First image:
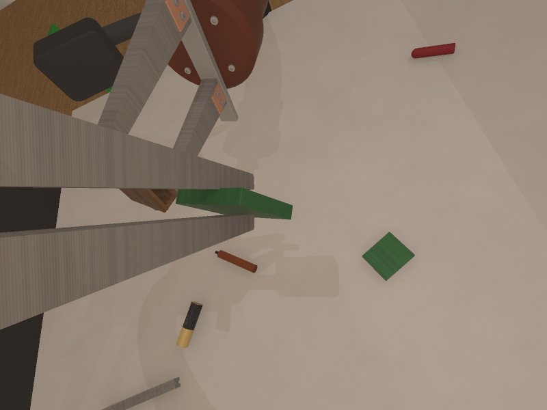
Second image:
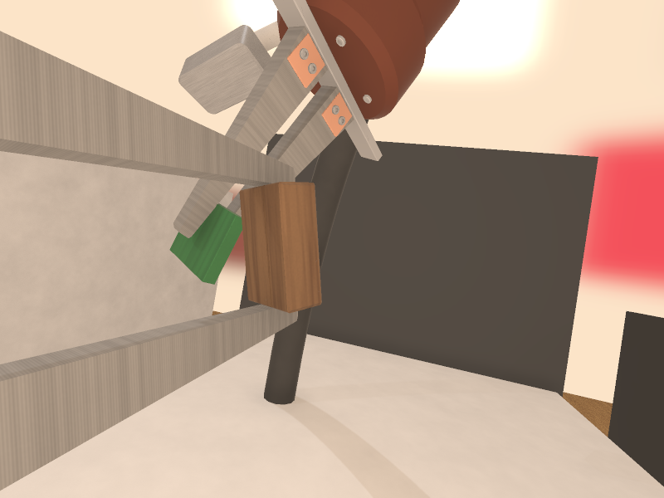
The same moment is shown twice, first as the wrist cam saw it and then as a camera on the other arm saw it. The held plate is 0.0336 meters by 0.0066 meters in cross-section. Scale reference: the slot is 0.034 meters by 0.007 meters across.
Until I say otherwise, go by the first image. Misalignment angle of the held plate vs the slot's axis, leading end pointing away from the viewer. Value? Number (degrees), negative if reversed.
18

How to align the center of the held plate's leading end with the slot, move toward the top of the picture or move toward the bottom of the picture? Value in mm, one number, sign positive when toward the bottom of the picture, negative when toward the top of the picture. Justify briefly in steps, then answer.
Leading end at (206, 203), slot at (153, 182)
Gap along the axis ≈ 32.9 mm
Pushed straight in, it lands at (157, 186)
Its miss has a component of 2.8 px toward the bottom of the picture
Scale that way ≈ 1.91 px/mm
Offset = 2.8 / 1.91 = 1.5 mm
=> -1.5

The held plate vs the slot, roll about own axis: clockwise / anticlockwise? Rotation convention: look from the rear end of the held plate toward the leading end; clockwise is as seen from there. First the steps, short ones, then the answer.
Across its leading end, its midline runs from (205, 210) to (207, 197)
Matched to the slot, that would run from (203, 209) to (209, 198)
So it's rolled about 24° anticlockwise
=> anticlockwise

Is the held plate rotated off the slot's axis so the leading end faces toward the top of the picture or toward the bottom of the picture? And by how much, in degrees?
down, 11 degrees

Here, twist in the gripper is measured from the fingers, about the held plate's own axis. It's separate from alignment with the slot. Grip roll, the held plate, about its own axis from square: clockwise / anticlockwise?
clockwise

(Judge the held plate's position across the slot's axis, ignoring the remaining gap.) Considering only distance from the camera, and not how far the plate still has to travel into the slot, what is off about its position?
It is too far from the camera
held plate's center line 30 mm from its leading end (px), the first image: (252, 205)
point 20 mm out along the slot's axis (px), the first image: (182, 192)
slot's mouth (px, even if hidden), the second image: (260, 244)
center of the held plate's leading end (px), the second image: (225, 250)
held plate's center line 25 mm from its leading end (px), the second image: (201, 232)
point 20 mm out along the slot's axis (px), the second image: (237, 243)
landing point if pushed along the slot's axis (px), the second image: (261, 254)

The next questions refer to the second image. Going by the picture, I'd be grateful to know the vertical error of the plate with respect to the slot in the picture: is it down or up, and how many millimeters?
Down, 3.7 mm

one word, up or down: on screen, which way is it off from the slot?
down
